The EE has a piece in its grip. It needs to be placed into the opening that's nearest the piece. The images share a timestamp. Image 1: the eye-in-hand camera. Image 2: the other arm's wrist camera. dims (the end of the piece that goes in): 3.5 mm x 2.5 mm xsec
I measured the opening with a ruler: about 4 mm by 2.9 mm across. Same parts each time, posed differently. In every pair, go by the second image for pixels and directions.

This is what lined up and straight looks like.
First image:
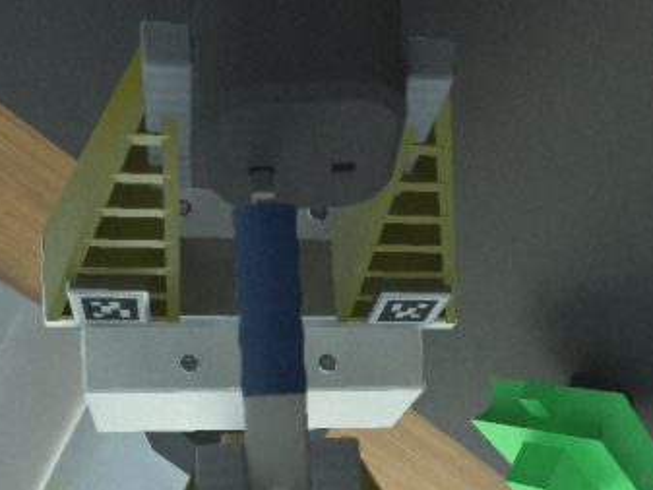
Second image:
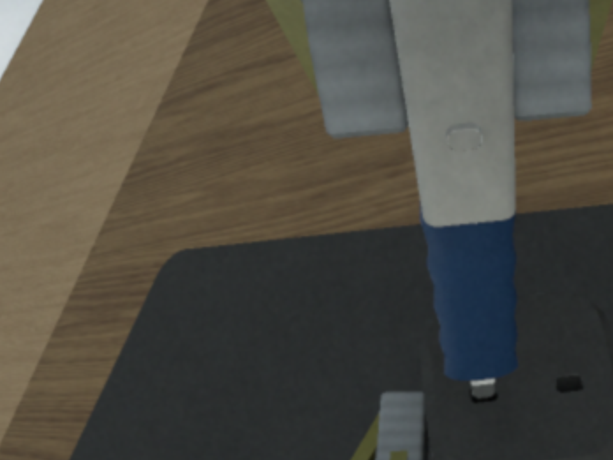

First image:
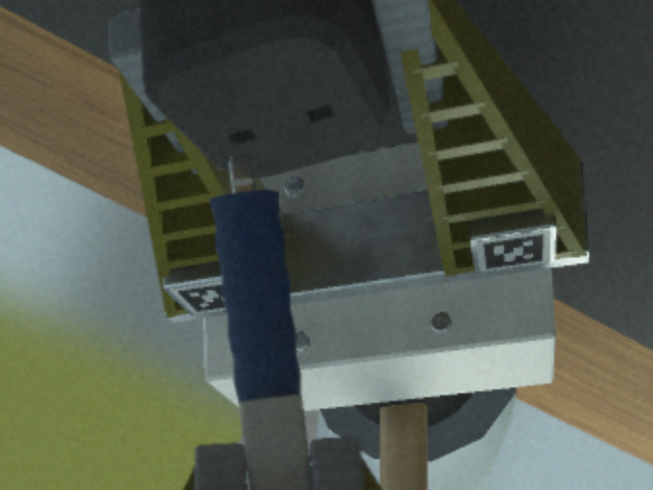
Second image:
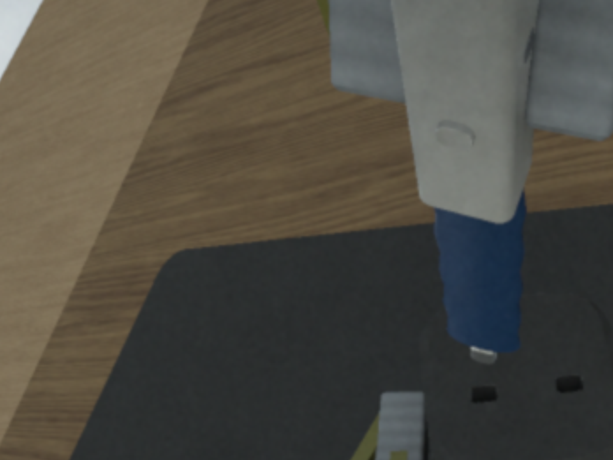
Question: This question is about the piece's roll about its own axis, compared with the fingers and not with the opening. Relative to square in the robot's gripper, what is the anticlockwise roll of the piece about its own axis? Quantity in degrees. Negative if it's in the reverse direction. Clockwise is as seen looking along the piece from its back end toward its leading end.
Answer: 0

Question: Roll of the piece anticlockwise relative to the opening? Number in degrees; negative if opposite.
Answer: -24

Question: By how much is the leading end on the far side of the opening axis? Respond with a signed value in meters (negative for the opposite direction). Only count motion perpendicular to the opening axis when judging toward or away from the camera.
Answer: +0.003
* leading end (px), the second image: (484, 358)
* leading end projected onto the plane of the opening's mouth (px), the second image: (486, 376)

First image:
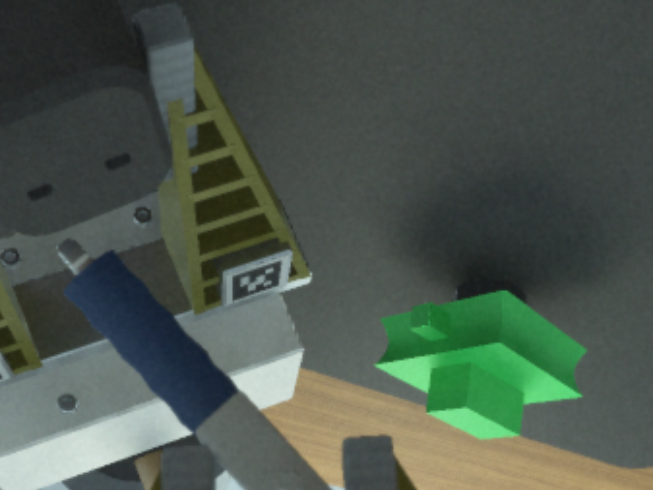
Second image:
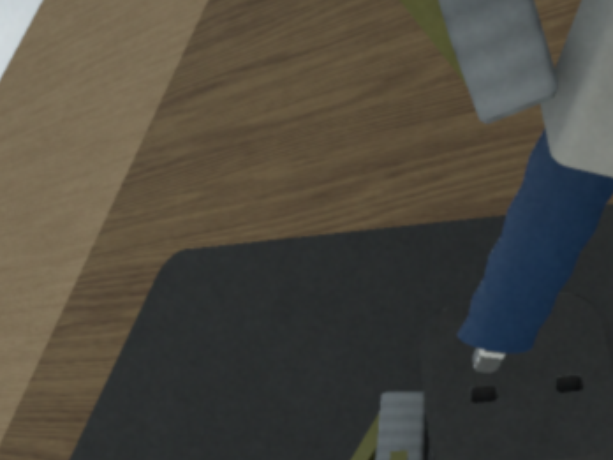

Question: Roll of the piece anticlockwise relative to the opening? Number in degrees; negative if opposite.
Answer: -1

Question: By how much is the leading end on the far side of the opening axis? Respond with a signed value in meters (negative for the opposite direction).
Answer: -0.002
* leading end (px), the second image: (482, 367)
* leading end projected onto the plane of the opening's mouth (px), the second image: (485, 401)

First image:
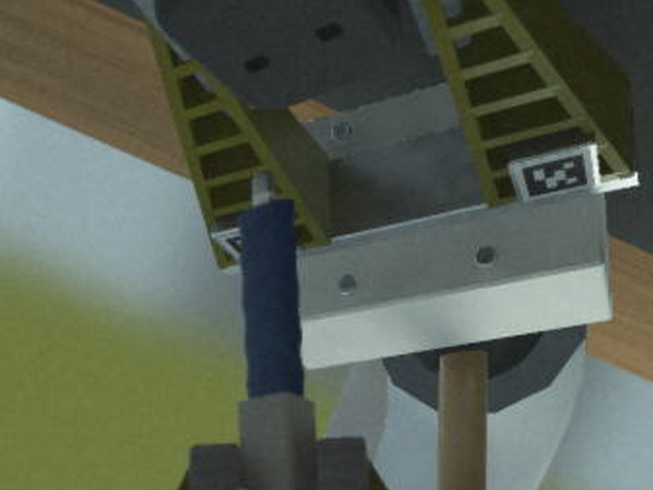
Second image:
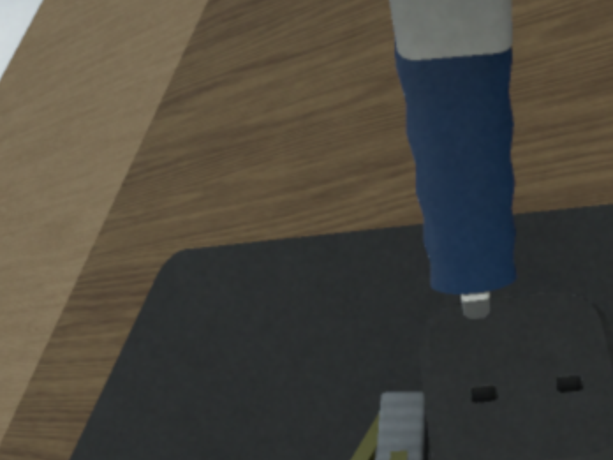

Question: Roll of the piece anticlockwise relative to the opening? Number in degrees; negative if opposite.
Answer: 0

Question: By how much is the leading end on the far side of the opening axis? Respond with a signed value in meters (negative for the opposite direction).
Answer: 0.000
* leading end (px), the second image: (476, 313)
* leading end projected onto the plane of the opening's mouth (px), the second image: (483, 393)

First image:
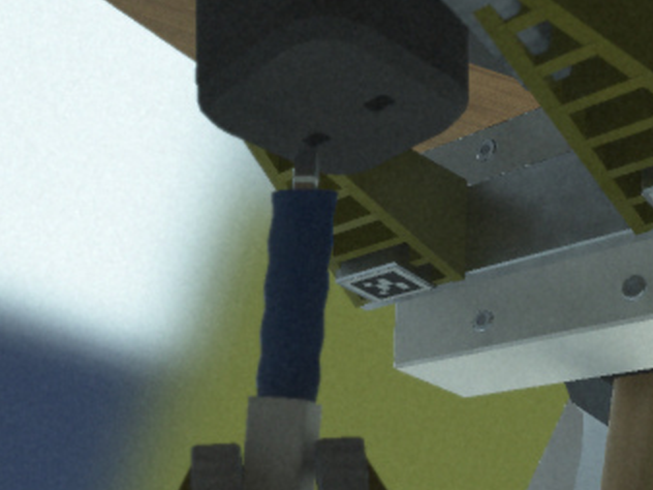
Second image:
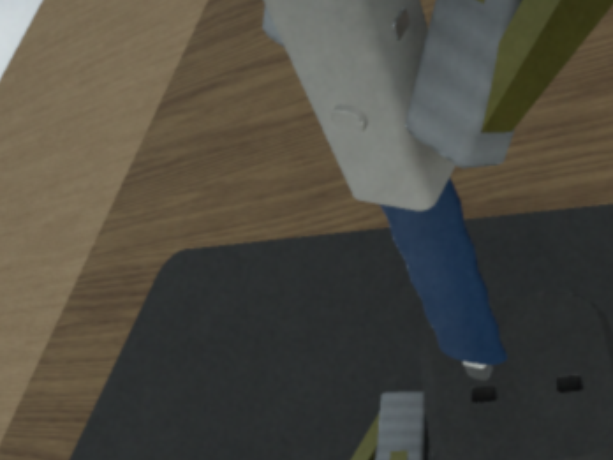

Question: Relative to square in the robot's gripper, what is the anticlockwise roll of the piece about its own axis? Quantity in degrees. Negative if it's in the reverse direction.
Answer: +21

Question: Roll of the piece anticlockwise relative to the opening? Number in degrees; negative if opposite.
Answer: -29

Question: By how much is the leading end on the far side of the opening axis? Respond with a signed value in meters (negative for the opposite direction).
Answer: +0.002
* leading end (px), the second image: (481, 375)
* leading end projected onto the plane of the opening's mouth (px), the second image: (482, 384)
